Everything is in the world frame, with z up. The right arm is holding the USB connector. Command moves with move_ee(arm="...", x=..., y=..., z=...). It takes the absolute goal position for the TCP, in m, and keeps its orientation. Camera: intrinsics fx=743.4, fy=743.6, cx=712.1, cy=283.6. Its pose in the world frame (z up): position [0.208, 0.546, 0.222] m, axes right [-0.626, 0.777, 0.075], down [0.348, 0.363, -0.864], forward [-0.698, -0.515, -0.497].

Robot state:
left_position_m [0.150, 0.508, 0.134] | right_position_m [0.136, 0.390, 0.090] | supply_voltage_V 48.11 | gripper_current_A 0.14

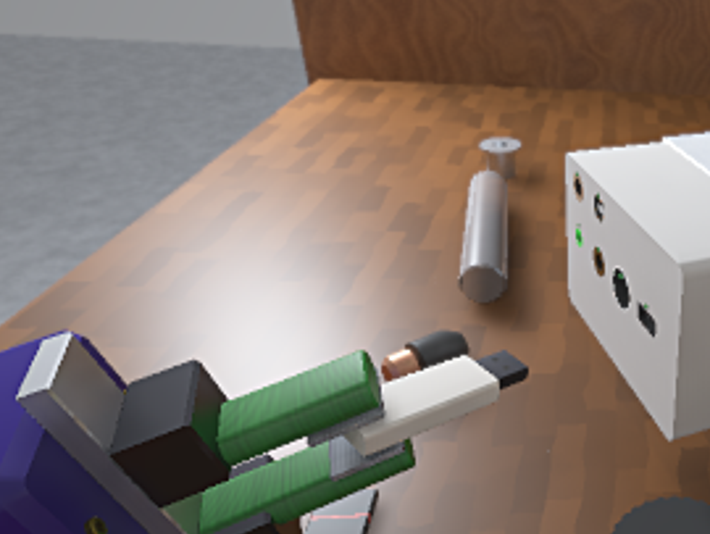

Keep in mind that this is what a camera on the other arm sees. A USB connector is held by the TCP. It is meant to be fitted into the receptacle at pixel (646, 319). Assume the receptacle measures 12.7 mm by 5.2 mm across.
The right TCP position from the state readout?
[0.136, 0.390, 0.090]
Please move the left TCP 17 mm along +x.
move_ee(arm="left", x=0.167, y=0.508, z=0.134)
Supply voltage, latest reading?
48.11 V
